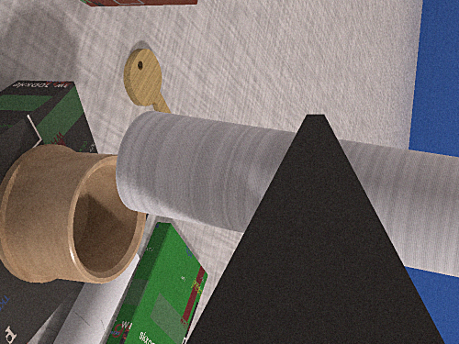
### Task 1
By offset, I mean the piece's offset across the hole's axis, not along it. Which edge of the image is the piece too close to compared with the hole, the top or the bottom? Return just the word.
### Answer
top
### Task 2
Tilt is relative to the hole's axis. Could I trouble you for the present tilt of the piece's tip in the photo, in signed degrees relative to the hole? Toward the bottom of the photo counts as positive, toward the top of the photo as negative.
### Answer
-6°
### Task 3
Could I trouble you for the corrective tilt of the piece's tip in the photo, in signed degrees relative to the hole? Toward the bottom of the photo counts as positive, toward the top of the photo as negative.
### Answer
+6°
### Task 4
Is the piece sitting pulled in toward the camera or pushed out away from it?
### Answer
Pulled in toward the camera, 13 mm.
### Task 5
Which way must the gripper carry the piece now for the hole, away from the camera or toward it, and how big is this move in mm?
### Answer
Away from the camera, 13 mm.
